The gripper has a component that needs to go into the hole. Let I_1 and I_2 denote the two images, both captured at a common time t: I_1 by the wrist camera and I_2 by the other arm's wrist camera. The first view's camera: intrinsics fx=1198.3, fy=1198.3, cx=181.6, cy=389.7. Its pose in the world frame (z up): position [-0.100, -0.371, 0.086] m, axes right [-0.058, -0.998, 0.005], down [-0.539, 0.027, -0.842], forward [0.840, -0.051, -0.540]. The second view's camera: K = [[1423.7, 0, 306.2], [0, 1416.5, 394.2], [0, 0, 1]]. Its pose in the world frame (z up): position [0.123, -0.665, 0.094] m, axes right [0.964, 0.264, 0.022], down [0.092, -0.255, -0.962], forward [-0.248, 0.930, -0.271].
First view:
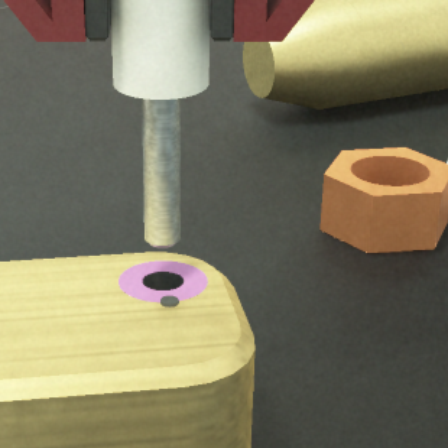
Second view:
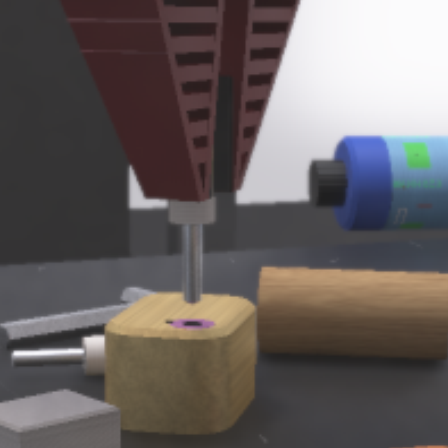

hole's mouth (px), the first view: (163, 281)
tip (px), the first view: (162, 242)
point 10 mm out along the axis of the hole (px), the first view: (162, 198)
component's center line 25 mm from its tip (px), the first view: (160, 14)
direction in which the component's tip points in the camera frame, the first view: [0.00, 0.84, 0.55]
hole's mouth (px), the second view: (192, 323)
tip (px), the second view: (192, 302)
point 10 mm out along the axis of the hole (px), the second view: (192, 279)
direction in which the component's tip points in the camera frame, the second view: [-0.01, 0.96, 0.26]
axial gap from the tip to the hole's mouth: 4.8 mm
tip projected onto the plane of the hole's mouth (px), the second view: (192, 323)
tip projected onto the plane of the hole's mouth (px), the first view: (162, 281)
